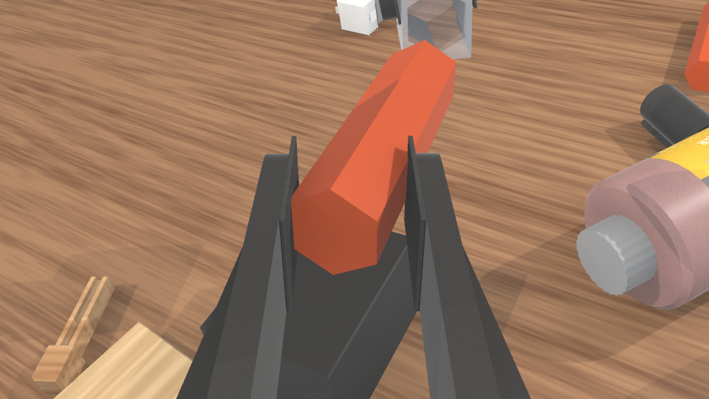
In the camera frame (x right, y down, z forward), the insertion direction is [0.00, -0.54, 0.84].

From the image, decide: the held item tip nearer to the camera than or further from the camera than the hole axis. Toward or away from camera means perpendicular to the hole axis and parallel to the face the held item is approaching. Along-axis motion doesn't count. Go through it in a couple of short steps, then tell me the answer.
Tip at (422, 75), hole at (437, 22)
Gap along the axis ≈ 32.4 mm
Pushed straight in, it lands at (412, 32)
Its miss has a component of 2.2 px further from the camera
Scale that way ≈ 3.39 px/mm
Offset = 2.2 / 3.39 = 0.6 mm
Answer: Further
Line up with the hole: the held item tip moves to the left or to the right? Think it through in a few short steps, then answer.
Tip at (422, 75), hole at (437, 22)
Gap along the axis ≈ 32.4 mm
Pushed straight in, it lands at (412, 32)
Its miss has a component of 26.3 px to the left
Scale that way ≈ 3.55 px/mm
Offset = 26.3 / 3.55 = 7.4 mm
Answer: Right
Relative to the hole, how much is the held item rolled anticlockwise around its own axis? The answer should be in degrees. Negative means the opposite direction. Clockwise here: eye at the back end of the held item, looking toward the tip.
-4
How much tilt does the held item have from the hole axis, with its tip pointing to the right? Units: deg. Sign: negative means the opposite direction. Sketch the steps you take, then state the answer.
Tip at (422, 75)
50 mm back along its center line: (360, 184)
If it were straight, that would be at (447, 179)
The difference has a component of 85.6 px to the left
At about 5.43 px/mm, that's 85.6 / 5.43 = 15.8 mm
Its back end leans asin(15.8 / 50) = 18° that way, so its tip points to the right
Answer: +18
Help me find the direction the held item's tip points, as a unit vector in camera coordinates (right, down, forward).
[0.31, -0.55, 0.77]
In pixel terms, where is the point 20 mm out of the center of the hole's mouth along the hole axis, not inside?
(445, 46)
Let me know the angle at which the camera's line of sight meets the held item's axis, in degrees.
27°
